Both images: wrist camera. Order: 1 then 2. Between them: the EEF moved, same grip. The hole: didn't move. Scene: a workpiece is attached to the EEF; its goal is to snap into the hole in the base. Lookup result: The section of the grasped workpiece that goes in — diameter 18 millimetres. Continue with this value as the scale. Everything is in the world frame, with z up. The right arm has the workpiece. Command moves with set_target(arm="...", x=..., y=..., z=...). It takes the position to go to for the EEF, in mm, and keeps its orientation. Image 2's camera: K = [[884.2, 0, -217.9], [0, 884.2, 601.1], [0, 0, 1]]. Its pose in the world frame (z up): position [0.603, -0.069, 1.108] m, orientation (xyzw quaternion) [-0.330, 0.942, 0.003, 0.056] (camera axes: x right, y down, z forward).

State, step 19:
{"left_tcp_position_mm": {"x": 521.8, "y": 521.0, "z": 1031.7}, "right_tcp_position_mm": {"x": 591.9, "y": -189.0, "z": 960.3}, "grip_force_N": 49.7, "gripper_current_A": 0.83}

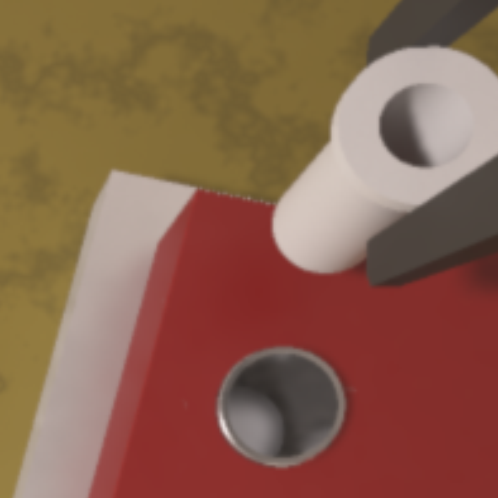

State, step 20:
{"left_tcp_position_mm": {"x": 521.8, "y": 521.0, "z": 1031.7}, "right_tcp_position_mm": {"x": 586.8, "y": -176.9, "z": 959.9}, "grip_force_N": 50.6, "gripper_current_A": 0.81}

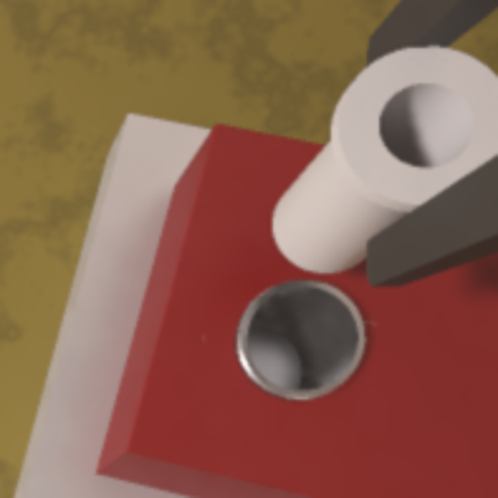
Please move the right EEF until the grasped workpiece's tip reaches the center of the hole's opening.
set_target(arm="right", x=575.8, y=-163.7, z=949.7)
